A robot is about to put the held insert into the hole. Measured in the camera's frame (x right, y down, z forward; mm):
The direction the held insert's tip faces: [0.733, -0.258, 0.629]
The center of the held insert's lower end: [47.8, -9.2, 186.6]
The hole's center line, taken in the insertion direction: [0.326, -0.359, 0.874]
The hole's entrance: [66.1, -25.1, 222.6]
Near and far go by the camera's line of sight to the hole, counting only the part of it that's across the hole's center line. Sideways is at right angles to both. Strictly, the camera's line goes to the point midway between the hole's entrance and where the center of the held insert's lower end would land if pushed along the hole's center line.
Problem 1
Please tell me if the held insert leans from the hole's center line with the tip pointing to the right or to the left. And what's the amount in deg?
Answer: right, 28 degrees

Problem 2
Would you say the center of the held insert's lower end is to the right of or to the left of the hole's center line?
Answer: left

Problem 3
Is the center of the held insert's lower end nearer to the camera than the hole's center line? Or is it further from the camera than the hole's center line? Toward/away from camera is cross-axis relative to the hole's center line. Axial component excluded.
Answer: further
